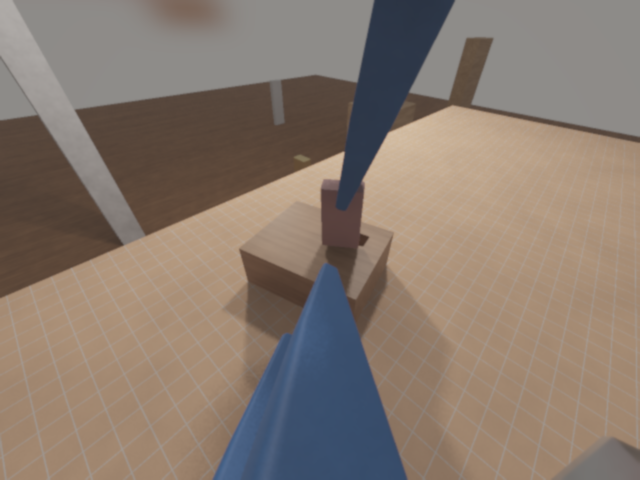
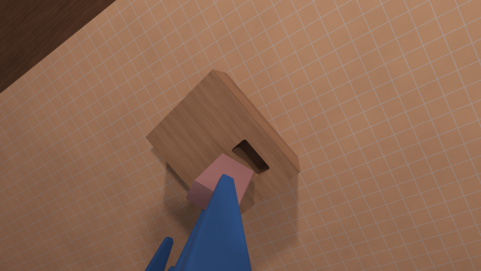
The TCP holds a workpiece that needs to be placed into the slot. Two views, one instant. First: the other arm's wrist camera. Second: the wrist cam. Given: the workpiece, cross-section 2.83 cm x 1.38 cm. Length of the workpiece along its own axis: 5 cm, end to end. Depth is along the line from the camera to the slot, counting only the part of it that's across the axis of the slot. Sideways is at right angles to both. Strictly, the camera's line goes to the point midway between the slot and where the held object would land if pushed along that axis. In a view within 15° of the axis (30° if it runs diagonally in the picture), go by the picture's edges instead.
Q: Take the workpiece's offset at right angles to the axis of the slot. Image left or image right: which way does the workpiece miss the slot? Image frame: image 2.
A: Image left
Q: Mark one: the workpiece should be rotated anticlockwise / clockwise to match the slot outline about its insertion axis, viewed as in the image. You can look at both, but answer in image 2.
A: clockwise
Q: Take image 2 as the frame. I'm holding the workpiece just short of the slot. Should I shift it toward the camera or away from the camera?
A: I should shift it toward the camera.
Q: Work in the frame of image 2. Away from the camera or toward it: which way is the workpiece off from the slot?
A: away
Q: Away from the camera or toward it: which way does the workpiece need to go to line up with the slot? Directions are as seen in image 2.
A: toward
